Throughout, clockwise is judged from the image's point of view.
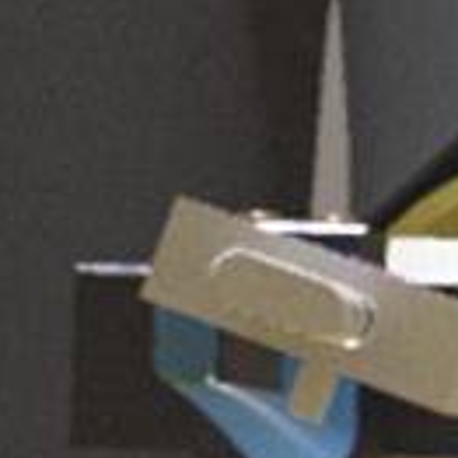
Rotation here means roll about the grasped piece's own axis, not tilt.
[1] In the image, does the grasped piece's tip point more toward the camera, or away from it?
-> Toward
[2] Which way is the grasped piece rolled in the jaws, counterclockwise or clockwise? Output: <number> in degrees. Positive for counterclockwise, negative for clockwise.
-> -19
